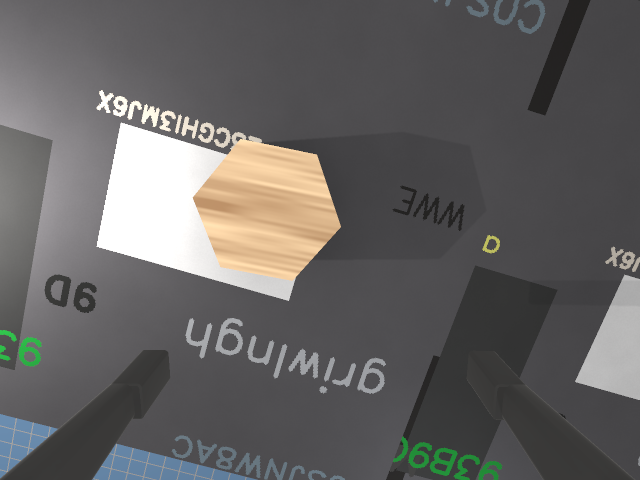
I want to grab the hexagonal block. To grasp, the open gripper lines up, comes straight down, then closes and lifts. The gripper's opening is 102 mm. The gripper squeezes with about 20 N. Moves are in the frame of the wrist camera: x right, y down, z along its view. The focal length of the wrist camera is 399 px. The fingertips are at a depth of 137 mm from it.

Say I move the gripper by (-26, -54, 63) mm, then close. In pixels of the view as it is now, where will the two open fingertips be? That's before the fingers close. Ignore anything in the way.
(164, 216) and (368, 217)

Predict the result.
It's held firmly, and lifts cleanly.

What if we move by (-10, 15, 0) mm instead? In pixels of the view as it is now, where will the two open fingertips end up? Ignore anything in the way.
(141, 409) and (438, 410)

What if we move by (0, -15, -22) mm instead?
(140, 338) and (495, 339)

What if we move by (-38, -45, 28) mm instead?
(104, 234) and (351, 235)

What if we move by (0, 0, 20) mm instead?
(188, 348) and (446, 349)
